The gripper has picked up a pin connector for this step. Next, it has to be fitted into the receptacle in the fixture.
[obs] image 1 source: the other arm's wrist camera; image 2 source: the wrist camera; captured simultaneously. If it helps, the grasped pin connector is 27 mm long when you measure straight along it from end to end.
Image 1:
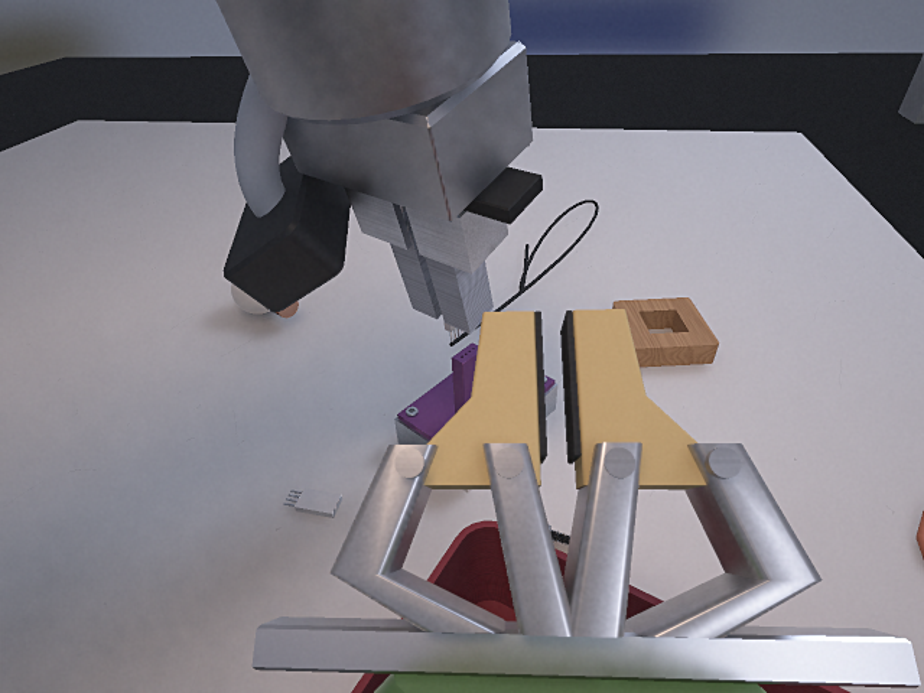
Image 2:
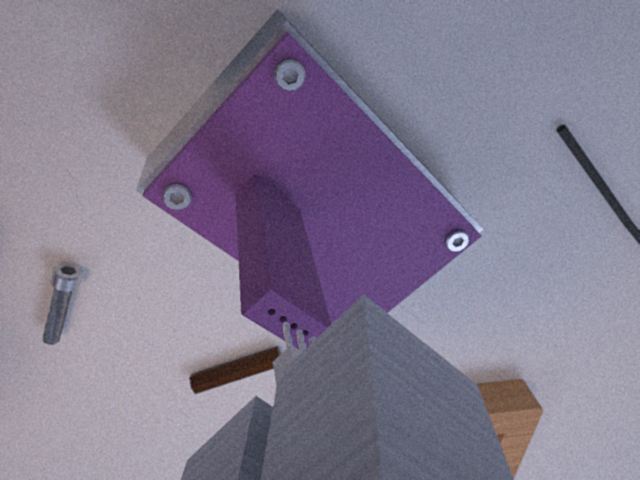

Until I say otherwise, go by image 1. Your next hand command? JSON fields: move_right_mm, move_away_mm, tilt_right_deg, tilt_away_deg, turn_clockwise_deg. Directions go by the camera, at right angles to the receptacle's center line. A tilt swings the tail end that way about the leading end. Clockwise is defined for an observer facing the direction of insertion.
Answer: {"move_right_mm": 4.5, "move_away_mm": -1.6, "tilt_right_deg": 2, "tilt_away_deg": 0, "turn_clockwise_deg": 4}
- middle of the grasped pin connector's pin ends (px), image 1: (456, 337)
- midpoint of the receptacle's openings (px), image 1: (467, 352)
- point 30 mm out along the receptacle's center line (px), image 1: (465, 298)
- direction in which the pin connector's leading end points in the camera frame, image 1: [0.08, 0.79, 0.61]
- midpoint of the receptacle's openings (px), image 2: (288, 322)
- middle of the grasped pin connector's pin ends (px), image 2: (305, 335)
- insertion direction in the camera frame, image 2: [-0.17, -0.53, 0.83]
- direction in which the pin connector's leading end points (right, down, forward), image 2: [-0.18, -0.50, 0.85]
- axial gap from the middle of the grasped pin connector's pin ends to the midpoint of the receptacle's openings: 8.0 mm
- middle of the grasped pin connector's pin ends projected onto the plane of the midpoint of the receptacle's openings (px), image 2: (298, 300)
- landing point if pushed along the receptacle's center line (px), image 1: (457, 350)
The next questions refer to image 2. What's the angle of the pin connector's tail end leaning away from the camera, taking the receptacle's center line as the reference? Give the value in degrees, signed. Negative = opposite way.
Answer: -2.3
